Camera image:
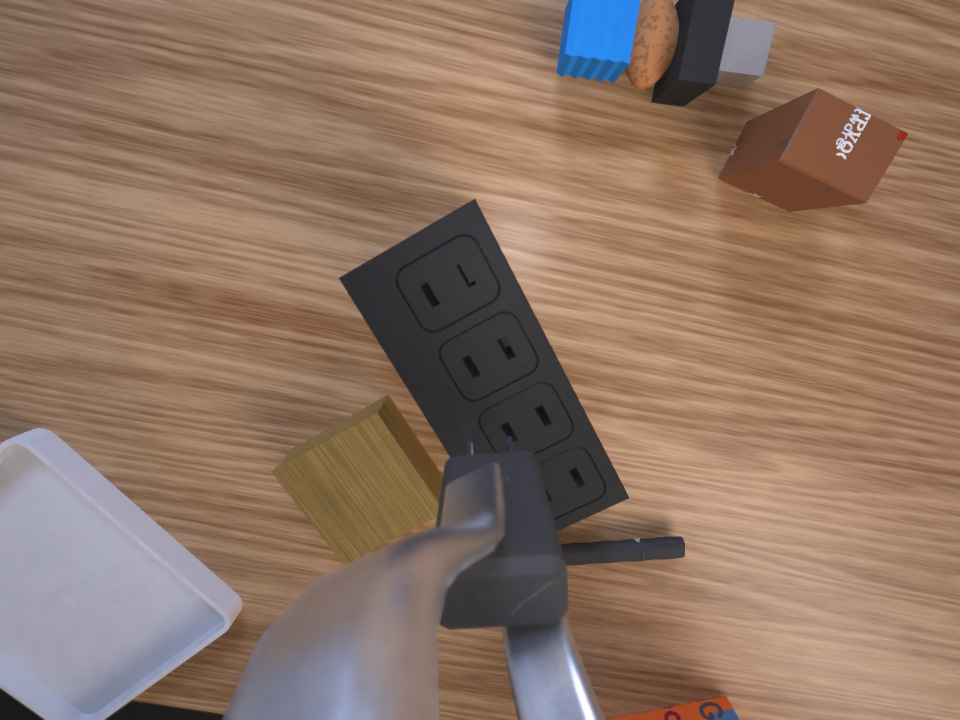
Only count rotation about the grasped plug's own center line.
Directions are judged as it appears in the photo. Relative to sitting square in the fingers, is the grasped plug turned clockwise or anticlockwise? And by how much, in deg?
24° clockwise
